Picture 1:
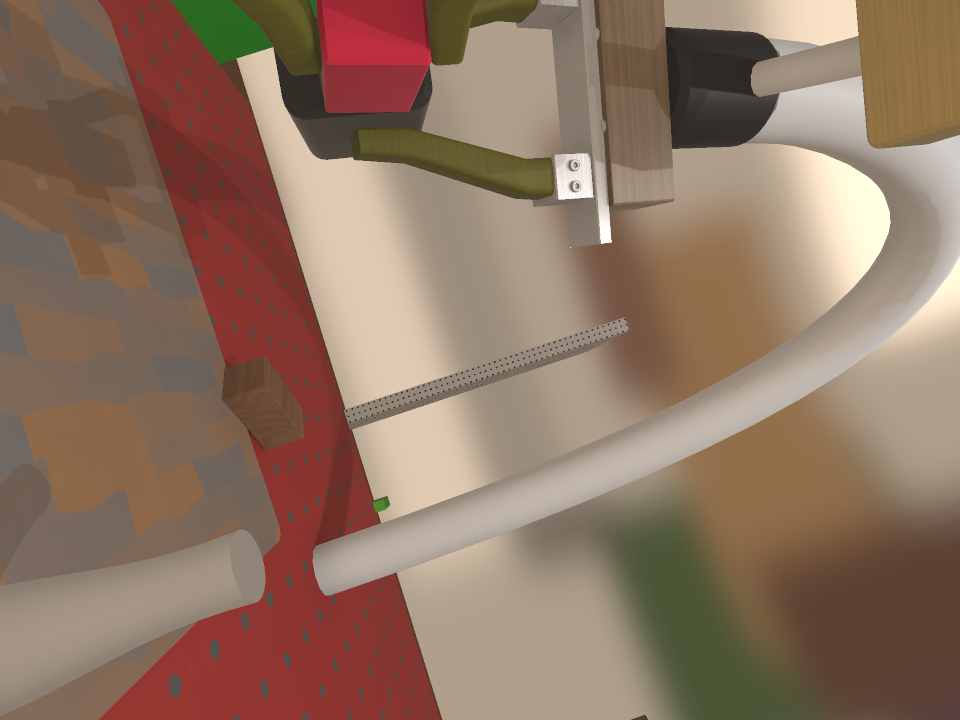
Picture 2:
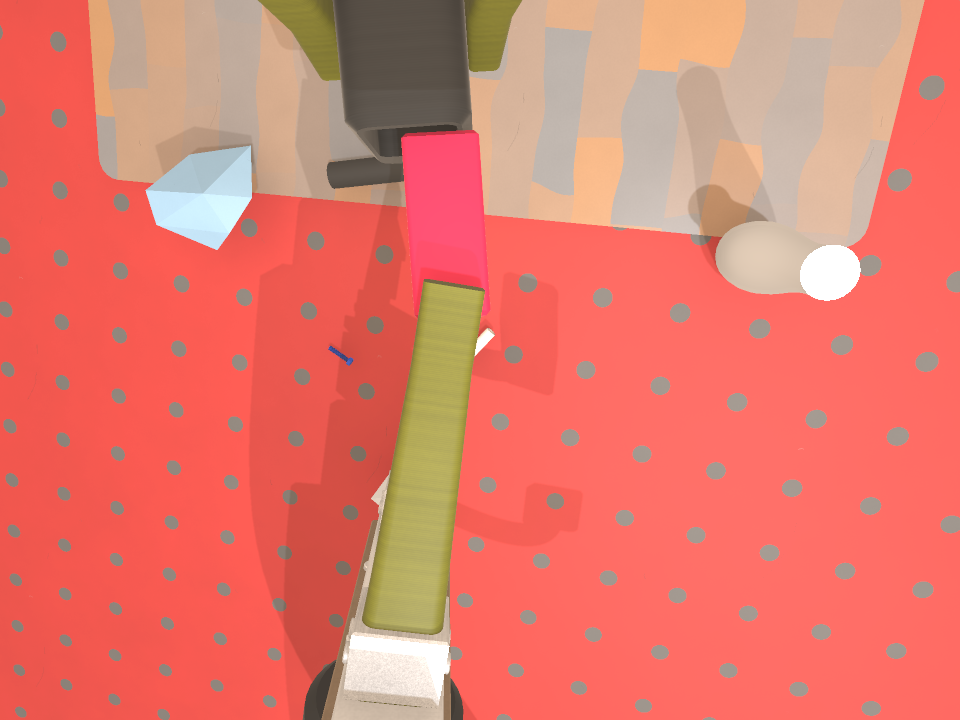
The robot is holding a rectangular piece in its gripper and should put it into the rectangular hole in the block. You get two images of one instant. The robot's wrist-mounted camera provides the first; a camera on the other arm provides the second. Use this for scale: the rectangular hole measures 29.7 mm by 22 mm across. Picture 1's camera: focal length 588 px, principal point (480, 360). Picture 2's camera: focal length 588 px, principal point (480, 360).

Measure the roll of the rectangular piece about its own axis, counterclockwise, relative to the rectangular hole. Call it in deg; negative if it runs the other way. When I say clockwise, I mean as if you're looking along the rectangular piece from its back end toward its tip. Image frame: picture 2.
-3
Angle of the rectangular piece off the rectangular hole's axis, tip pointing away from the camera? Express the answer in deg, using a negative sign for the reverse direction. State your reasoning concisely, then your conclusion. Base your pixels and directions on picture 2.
If it were straight, the rectangular piece would be seen about 78° from end-on
It's seen about 73° from end-on
Its back end leans 78 - 73 = 5° closer to the camera, so its tip points farther from the camera
=> 5
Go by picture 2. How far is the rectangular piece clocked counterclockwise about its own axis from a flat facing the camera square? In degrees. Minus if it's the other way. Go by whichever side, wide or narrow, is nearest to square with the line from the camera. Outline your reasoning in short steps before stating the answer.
Across its tip, its midline runs from (409, 148) to (471, 145)
Square to the camera, that would run from (409, 148) to (471, 145)
So it's rolled about 0°
=> 0
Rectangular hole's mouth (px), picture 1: (366, 62)
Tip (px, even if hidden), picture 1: (365, 82)
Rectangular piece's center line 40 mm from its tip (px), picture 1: (374, 28)
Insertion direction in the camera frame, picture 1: [-0.17, -0.14, 0.98]
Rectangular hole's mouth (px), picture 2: (415, 142)
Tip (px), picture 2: (440, 146)
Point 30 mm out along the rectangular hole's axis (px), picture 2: (425, 262)
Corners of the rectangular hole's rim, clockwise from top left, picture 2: (360, 130), (456, 123), (460, 151), (381, 157)
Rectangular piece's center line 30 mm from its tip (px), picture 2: (448, 265)
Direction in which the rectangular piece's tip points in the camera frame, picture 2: [-0.07, -1.00, -0.06]
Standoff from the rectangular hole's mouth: 1.3 mm
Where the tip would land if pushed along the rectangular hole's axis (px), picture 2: (440, 141)
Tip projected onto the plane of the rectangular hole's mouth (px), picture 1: (365, 83)
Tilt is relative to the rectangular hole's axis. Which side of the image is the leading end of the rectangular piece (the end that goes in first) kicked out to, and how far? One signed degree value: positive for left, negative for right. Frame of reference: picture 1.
4°
